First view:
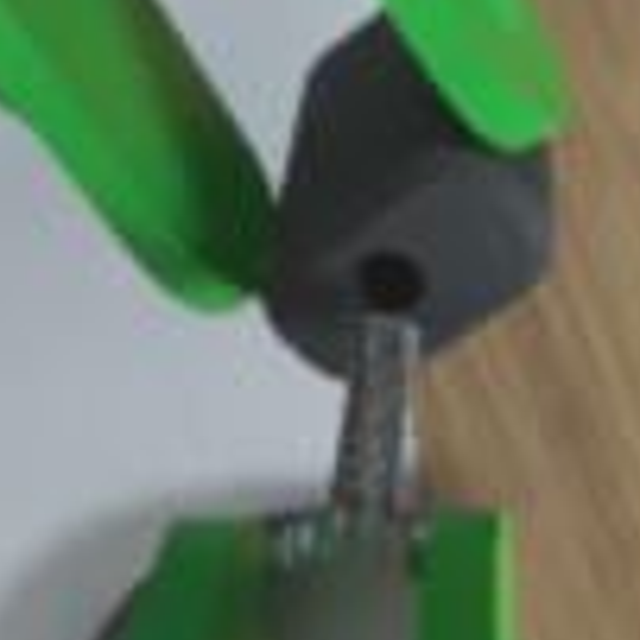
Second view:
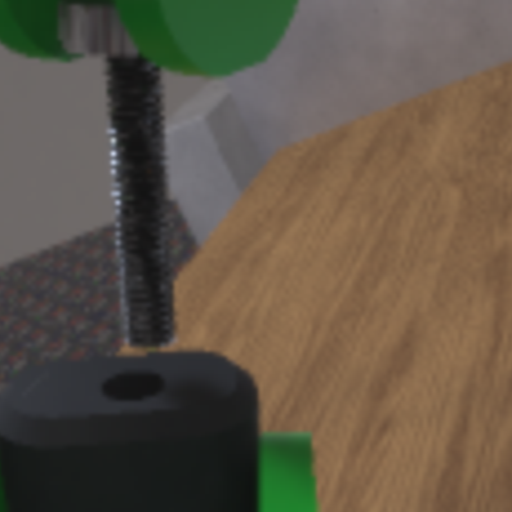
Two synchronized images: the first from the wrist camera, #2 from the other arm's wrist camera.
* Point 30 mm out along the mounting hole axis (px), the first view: [365, 540]
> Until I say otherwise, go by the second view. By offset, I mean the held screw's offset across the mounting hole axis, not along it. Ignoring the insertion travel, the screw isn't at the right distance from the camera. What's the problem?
It's too far from the camera.
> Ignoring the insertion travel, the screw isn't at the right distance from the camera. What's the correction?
Bring it closer to the camera.
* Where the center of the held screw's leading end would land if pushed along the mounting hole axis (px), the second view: [153, 373]
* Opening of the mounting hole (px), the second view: [133, 385]
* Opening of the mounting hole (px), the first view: [387, 284]
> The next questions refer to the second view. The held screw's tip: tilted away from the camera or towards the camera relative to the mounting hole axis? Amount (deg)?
1° away
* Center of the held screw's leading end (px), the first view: [385, 339]
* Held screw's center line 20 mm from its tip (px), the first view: [363, 508]
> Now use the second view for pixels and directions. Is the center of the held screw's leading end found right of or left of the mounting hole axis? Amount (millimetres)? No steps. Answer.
2.0 mm right
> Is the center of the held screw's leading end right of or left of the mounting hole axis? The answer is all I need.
Right
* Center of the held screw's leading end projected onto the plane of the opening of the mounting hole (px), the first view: [387, 314]
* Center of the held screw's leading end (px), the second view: [150, 339]
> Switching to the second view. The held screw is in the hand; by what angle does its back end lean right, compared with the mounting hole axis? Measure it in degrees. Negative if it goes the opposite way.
1
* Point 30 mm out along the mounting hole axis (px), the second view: [103, 56]
